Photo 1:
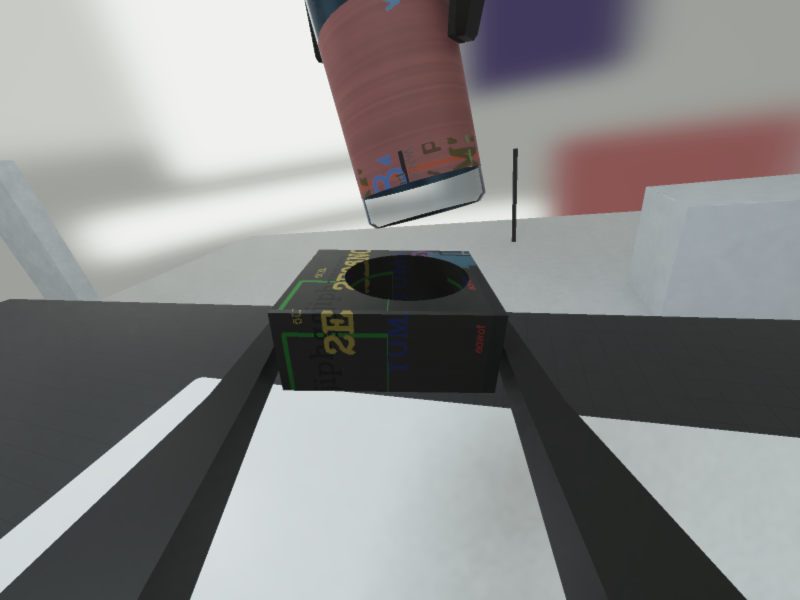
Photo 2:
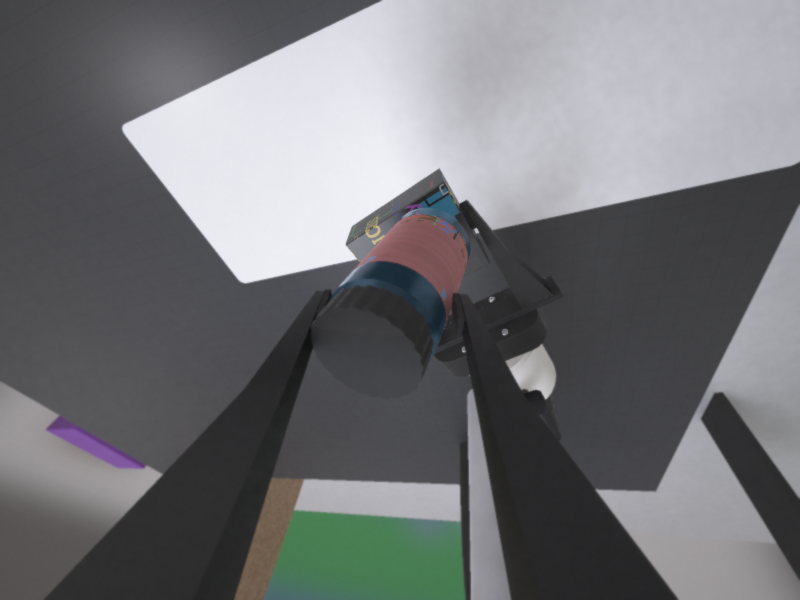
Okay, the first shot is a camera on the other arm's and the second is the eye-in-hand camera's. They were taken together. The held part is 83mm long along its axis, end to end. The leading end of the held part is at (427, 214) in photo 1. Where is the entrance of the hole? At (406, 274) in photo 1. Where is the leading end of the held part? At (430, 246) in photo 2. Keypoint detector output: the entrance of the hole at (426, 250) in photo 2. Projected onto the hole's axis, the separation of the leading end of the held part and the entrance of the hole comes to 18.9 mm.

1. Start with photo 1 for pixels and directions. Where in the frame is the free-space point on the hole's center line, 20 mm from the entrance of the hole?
(407, 216)
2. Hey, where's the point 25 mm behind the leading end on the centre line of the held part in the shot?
(409, 139)
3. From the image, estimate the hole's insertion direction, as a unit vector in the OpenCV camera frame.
[-0.01, 0.90, 0.44]
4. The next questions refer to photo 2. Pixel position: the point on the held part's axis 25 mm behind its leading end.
(416, 269)
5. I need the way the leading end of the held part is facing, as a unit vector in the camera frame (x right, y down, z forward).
[0.33, -0.56, 0.76]
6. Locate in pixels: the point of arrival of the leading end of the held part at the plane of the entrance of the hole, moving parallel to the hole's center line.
(428, 231)
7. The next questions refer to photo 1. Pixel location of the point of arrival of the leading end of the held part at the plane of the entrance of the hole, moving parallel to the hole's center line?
(424, 264)
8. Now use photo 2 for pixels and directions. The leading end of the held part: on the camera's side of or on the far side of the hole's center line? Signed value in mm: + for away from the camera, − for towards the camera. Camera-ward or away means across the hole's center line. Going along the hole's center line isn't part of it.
-11.8
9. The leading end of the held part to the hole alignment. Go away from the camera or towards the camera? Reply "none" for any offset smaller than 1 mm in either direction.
Away
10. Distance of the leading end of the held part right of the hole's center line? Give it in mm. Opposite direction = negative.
2.3
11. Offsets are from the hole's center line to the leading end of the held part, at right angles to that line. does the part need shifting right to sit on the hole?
no
